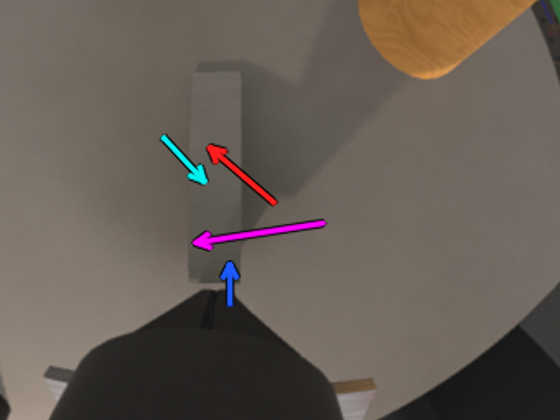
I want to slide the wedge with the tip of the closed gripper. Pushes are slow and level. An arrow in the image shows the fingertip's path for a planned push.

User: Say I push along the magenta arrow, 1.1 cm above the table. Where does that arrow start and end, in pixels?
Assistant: From (323, 223) to (195, 242)

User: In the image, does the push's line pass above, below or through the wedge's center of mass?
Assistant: Below it

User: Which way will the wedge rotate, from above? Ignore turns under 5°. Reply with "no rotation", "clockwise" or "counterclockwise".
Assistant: clockwise
